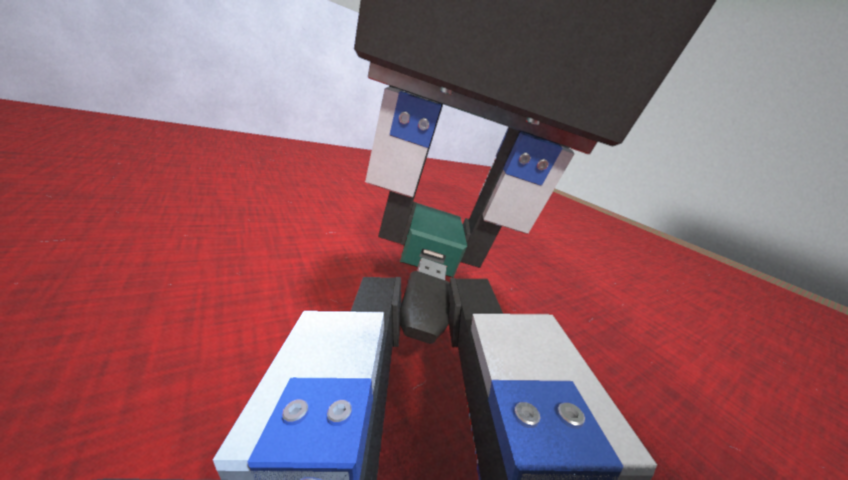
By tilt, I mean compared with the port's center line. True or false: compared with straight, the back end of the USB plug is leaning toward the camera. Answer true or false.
false
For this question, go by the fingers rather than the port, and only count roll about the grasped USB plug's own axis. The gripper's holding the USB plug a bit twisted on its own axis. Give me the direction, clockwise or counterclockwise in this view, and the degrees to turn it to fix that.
Counterclockwise, 17°
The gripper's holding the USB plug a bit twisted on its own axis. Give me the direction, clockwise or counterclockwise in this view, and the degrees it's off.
Clockwise, 17°
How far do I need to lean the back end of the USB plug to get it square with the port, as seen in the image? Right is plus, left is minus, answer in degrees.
5°
